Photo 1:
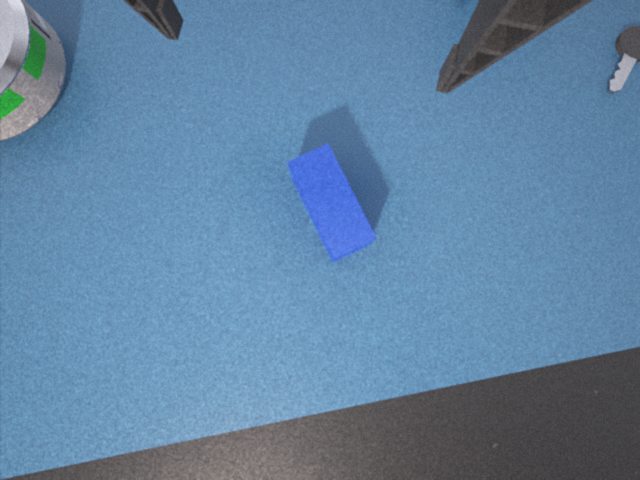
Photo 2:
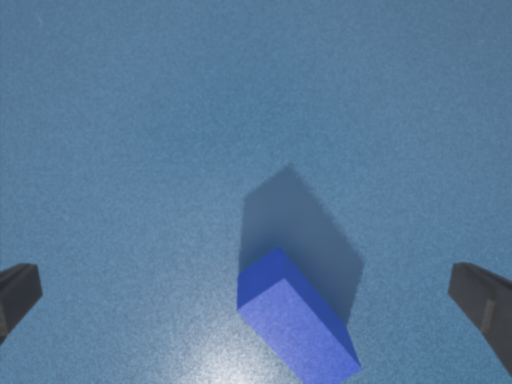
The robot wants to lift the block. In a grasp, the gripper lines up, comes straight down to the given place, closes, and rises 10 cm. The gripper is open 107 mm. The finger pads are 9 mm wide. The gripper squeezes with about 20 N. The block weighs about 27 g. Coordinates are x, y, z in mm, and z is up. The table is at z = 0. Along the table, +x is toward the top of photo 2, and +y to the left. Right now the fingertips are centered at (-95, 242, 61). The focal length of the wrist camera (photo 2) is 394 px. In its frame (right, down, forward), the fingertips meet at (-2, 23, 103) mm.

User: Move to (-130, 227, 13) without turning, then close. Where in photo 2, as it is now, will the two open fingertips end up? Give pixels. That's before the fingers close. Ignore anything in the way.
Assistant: (151, 290) and (414, 289)

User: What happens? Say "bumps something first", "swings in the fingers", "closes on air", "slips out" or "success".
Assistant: success

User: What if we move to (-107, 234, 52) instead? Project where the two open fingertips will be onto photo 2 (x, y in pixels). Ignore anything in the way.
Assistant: (89, 299) and (454, 298)

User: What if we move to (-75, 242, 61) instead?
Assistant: (26, 205) and (462, 205)

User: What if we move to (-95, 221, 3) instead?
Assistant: (166, 202) and (431, 202)

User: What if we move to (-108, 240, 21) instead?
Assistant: (105, 254) and (396, 253)

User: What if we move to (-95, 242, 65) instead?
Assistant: (33, 287) and (457, 286)
